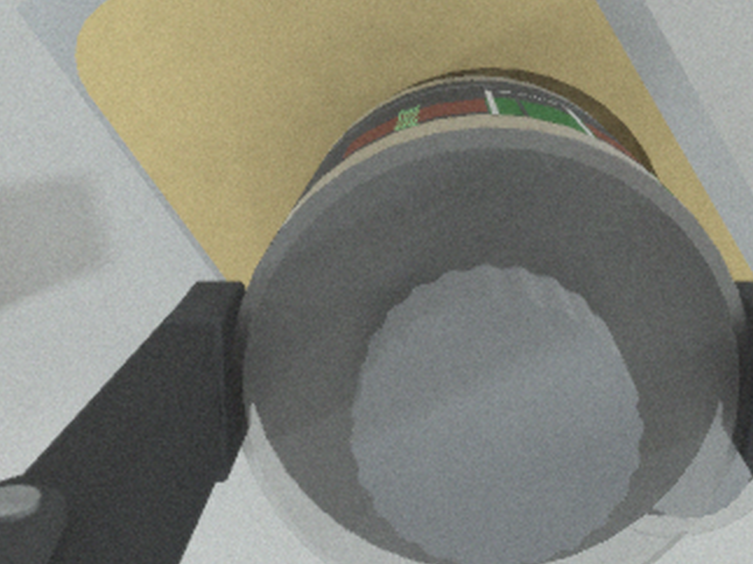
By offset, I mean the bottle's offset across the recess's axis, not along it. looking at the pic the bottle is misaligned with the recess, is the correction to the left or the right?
to the right

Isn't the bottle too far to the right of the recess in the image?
No

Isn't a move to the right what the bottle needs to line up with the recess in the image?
Yes

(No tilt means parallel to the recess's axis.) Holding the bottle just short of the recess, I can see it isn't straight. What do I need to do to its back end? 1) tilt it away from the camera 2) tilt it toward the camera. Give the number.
1
